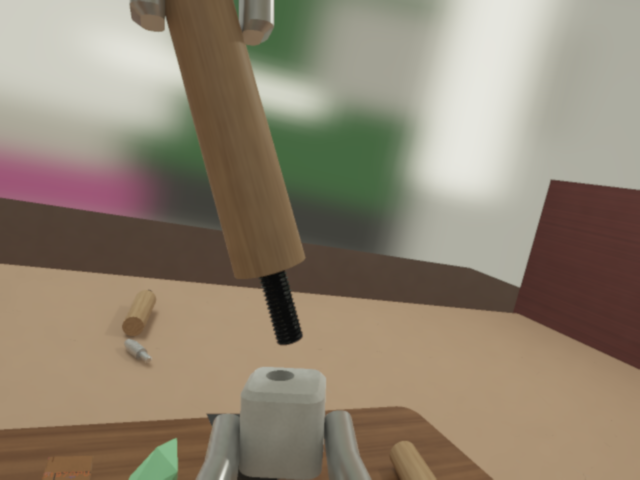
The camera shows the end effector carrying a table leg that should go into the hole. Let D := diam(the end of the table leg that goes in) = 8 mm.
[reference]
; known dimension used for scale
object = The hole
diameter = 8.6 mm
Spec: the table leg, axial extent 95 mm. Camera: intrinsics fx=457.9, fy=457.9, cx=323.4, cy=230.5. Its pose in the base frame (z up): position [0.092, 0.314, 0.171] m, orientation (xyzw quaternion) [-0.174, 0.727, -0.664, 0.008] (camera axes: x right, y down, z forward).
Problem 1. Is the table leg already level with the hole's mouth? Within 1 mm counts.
No
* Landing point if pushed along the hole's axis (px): (288, 384)
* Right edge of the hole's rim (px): (294, 375)
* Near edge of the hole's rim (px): (279, 381)
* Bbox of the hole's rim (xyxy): [265, 370, 294, 381]
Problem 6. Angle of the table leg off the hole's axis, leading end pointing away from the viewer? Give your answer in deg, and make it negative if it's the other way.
4
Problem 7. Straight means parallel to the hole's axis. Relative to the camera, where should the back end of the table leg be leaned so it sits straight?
Away from the camera
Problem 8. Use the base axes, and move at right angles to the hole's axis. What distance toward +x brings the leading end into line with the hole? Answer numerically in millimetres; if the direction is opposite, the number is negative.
4.6
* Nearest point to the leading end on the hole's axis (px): (281, 332)
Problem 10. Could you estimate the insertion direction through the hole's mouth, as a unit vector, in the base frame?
[-0.19, 0.00, -0.98]
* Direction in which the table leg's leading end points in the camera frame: [0.24, 0.96, 0.15]
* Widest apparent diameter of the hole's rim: 29 px
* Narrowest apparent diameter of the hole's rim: 11 px
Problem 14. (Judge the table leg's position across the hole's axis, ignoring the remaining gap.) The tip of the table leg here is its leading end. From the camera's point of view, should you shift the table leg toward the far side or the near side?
The far side
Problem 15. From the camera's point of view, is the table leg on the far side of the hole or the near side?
The near side
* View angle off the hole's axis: 68°
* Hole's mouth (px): (280, 375)
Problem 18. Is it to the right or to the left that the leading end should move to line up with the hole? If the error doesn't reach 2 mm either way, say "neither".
Left
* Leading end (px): (290, 339)
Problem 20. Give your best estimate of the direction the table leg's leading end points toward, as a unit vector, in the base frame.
[-0.42, -0.15, -0.89]
